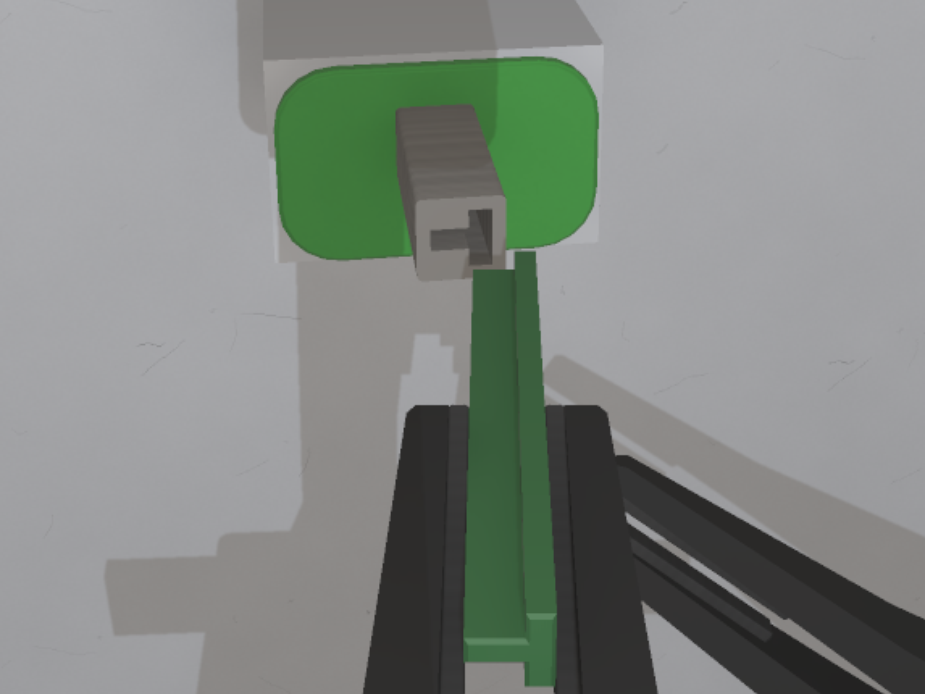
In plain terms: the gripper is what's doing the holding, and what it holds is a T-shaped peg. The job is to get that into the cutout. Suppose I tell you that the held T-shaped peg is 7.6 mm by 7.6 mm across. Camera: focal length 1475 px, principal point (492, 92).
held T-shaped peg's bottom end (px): (504, 277)
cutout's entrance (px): (461, 238)
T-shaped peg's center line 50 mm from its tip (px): (508, 544)
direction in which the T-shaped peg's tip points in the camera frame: [0.00, -0.36, 0.93]
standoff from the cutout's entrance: 15 mm
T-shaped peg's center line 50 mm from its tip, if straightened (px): (586, 539)
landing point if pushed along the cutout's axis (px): (487, 224)
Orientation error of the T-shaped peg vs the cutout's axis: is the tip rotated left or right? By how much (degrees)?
right, 8 deg
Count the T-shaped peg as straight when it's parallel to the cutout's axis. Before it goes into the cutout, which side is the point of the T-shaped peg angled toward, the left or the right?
It's angled toward the right.
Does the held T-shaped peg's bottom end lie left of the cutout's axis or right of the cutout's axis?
right
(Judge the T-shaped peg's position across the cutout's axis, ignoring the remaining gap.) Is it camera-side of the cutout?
Yes.
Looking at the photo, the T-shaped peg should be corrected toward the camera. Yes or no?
No
